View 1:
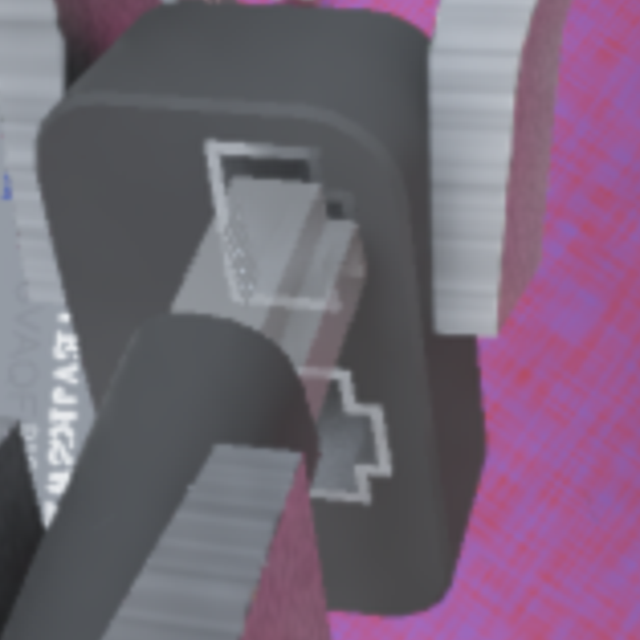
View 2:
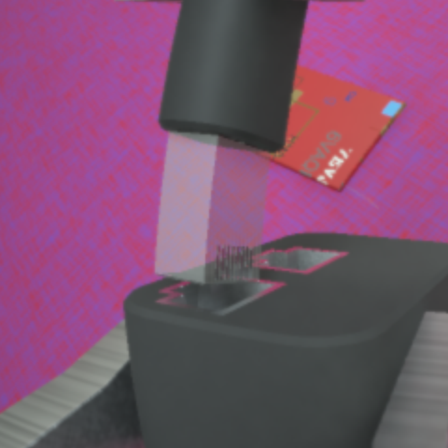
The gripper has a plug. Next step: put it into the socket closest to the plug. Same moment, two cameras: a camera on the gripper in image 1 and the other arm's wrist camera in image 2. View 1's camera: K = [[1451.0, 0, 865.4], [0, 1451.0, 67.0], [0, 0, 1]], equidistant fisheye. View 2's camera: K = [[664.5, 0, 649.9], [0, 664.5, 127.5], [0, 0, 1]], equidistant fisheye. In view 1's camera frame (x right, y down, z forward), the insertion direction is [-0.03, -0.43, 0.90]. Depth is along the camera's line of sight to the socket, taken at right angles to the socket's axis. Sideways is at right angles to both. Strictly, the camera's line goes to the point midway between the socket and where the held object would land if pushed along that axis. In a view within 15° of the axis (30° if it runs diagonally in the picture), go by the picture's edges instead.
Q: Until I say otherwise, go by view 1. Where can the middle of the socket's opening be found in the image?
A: (273, 228)

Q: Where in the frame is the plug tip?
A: (292, 238)

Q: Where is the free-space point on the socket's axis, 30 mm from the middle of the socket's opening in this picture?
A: (119, 502)

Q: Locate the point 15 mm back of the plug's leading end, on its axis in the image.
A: (229, 395)

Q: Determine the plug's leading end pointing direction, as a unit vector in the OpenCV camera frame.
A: [0.00, -0.59, 0.80]

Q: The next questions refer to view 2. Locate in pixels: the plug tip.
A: (208, 279)

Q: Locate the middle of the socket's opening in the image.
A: (223, 293)

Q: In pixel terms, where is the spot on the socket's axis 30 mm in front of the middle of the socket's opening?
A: (229, 6)

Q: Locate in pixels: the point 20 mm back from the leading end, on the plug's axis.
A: (229, 95)

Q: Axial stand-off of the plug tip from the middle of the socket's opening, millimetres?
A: 1.3 mm

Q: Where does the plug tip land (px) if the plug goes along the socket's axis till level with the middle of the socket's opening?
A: (209, 290)

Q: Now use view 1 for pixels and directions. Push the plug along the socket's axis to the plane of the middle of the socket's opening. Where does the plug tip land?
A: (297, 229)

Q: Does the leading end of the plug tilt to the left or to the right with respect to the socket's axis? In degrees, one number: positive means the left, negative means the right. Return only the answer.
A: 5.1

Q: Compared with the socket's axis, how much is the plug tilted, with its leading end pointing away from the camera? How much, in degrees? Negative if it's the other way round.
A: -9.8

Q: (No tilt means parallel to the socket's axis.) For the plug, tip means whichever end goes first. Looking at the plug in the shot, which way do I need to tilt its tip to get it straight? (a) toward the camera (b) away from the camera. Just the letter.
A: b

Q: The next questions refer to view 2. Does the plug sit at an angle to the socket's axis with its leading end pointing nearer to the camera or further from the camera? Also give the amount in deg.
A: 8.6 deg nearer

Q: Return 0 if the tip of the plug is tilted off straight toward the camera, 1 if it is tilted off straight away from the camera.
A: 0
